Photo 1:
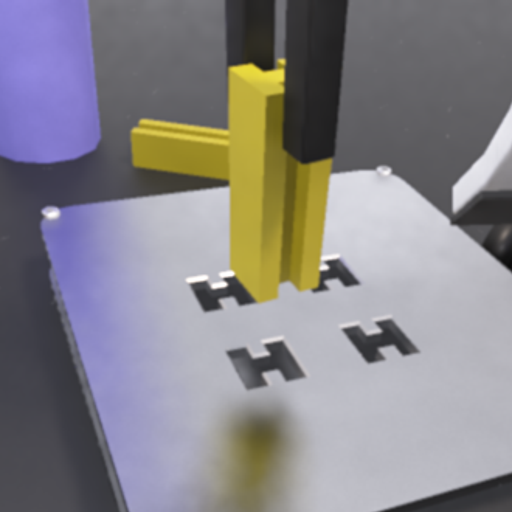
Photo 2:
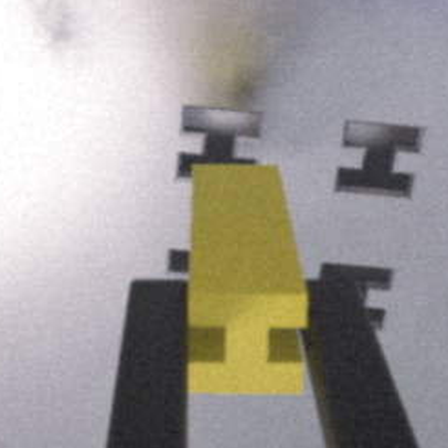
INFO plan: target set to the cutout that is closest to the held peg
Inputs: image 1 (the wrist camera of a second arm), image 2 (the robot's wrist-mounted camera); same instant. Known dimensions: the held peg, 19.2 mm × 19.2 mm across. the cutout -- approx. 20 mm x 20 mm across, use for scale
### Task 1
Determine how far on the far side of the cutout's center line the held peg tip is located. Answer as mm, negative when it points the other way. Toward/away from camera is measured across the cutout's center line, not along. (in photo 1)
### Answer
+2.9
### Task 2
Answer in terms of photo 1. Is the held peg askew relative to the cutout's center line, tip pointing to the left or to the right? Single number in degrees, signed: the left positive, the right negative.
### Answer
-2
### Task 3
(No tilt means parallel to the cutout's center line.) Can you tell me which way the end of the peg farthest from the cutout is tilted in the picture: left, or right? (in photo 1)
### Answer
Left
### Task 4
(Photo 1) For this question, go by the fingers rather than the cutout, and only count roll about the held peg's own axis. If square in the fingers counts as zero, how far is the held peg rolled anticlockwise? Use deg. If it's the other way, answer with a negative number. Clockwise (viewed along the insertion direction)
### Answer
0
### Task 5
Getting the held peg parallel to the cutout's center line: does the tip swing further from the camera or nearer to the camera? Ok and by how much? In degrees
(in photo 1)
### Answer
1 degree nearer
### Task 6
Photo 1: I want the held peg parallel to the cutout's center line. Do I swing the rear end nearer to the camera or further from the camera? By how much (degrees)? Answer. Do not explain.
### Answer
1 degree further
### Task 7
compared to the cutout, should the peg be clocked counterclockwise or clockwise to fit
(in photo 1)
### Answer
clockwise
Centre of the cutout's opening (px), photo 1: x=266, y=361
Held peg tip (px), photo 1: x=273, y=277
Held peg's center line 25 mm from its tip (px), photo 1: x=277, y=198
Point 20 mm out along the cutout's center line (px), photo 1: x=271, y=310
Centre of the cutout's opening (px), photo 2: x=220, y=147
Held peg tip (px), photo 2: x=234, y=203
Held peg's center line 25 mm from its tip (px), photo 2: x=239, y=256
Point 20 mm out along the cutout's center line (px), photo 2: x=221, y=180
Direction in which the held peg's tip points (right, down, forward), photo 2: [0.01, -0.33, 0.94]
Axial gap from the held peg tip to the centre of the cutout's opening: 29.6 mm
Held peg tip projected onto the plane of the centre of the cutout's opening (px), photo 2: x=230, y=152
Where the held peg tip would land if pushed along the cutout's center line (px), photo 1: x=265, y=355
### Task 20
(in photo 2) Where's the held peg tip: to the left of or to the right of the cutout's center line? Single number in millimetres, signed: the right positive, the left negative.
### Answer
+2.6
